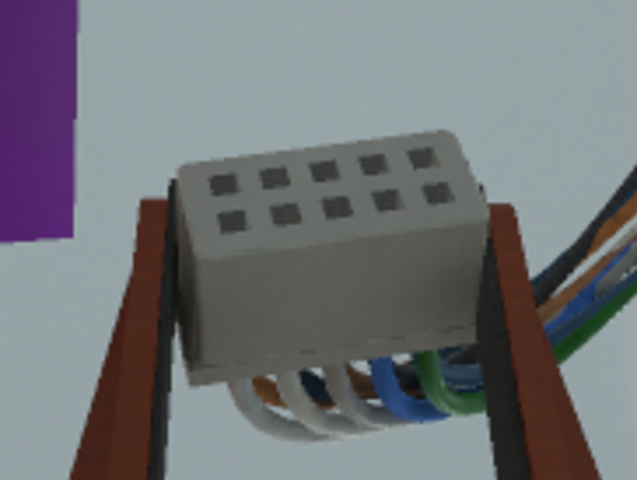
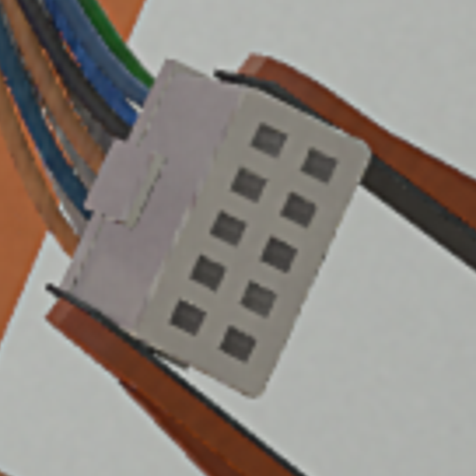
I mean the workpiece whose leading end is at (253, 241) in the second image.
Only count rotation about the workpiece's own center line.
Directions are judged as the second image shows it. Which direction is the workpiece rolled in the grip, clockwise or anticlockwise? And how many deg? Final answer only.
12° anticlockwise

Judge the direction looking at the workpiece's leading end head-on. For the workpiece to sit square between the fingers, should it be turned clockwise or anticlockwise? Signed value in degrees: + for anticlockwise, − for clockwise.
-12

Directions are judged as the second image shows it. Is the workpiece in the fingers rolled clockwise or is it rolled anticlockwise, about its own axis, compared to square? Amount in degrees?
12° anticlockwise

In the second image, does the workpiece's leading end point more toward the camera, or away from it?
Toward
